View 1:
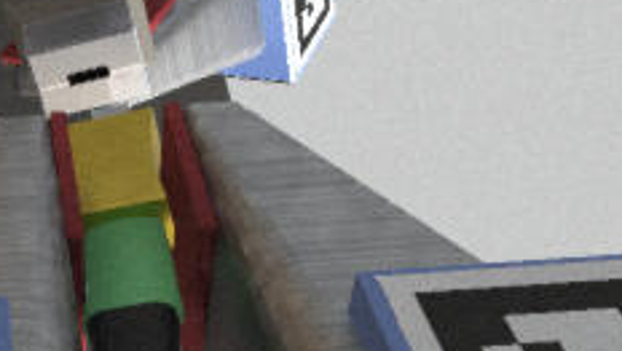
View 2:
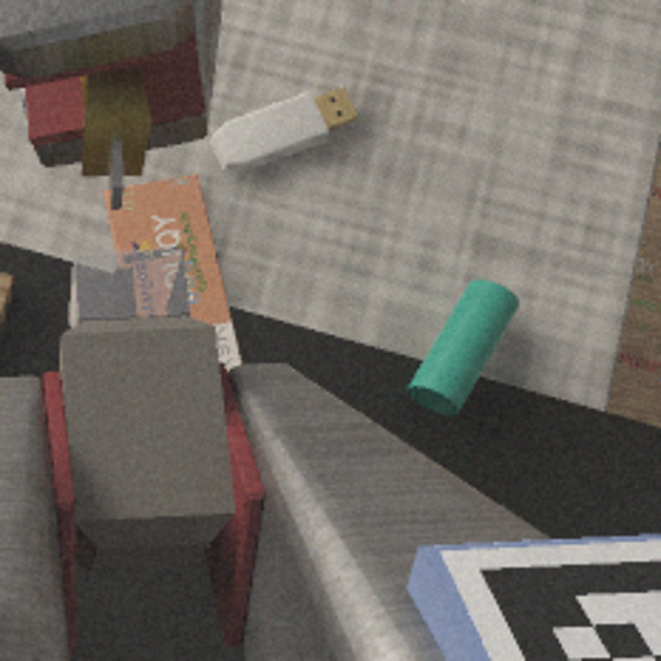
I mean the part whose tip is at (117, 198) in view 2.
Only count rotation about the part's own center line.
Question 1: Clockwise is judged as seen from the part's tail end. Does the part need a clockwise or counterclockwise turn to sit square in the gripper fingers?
clockwise
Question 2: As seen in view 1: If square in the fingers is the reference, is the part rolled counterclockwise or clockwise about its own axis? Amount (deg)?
12° counterclockwise
